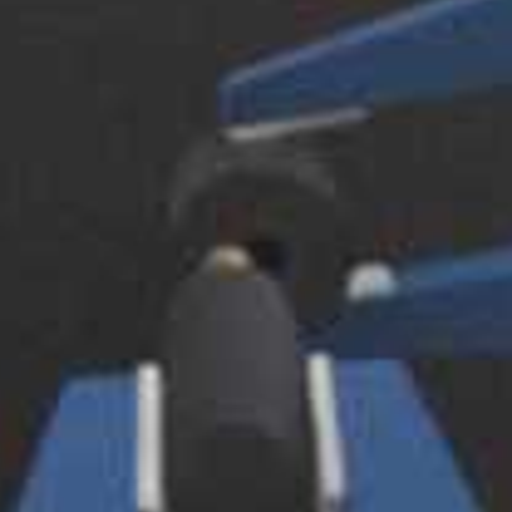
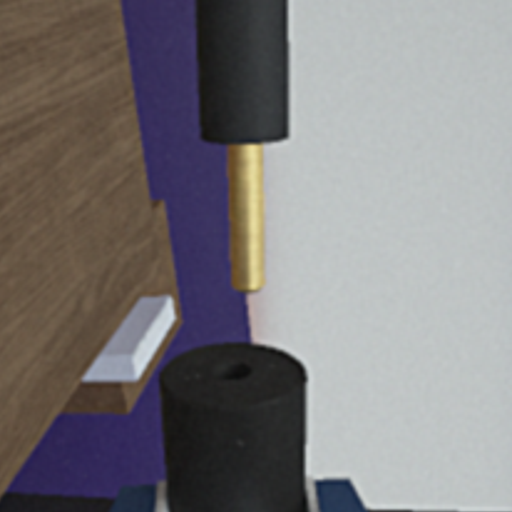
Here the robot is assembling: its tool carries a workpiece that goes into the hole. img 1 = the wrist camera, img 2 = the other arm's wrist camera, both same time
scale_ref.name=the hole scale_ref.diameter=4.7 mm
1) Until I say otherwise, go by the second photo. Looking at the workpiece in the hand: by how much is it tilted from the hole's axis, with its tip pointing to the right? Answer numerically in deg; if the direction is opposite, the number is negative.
0.1

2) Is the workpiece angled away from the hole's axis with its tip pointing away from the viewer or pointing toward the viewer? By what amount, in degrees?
Toward, 0.1°

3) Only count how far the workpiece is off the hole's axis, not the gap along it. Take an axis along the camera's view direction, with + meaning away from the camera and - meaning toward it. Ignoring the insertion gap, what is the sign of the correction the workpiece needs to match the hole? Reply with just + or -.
-

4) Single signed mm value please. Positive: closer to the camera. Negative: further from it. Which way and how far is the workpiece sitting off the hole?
-3

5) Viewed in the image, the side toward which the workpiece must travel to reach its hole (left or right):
Left

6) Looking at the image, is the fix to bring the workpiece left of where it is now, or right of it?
The fix is to bring it left.
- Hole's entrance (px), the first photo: (262, 259)
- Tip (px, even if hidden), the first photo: (226, 267)
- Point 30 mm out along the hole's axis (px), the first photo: (277, 352)
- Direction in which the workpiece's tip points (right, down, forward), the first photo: [-0.01, -0.23, 0.97]
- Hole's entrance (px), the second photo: (232, 371)
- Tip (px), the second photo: (248, 288)
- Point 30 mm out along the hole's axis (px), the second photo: (225, 115)
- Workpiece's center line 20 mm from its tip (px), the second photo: (244, 118)
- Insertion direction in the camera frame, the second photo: [0.03, 0.88, 0.48]
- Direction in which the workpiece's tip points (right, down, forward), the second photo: [0.03, 0.88, 0.48]
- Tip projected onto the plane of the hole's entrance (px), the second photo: (249, 359)
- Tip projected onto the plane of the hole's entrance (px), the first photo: (225, 244)

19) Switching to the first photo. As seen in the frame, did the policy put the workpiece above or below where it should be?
Above

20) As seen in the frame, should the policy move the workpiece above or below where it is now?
Below

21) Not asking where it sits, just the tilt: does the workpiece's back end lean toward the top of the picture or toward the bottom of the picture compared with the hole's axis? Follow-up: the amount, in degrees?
Down, 0.1°
